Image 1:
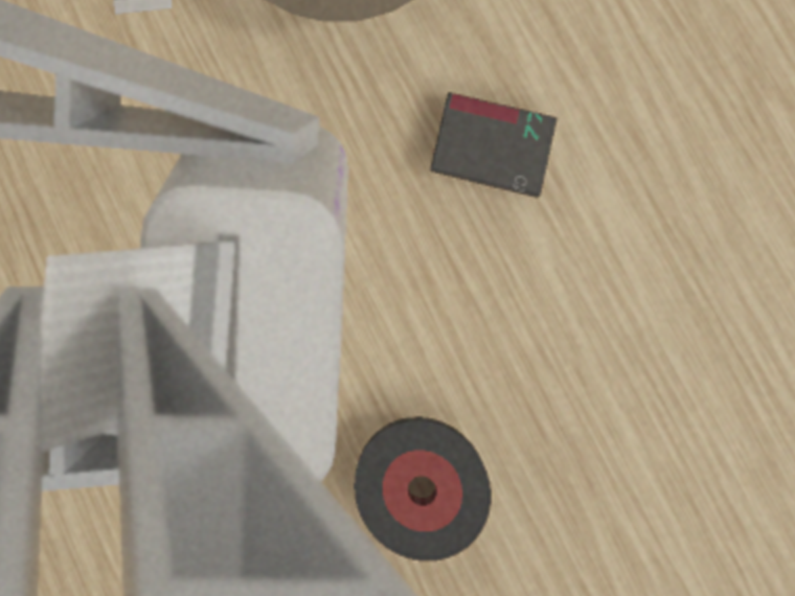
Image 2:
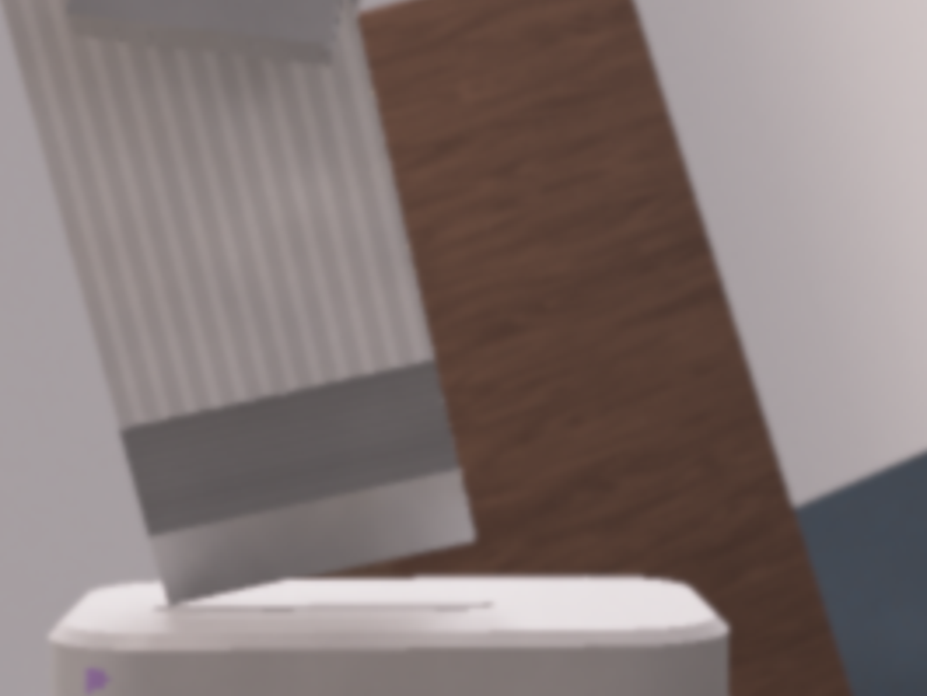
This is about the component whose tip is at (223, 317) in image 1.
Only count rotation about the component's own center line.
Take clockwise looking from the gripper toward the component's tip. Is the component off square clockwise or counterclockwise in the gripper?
clockwise
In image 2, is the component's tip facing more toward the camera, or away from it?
away
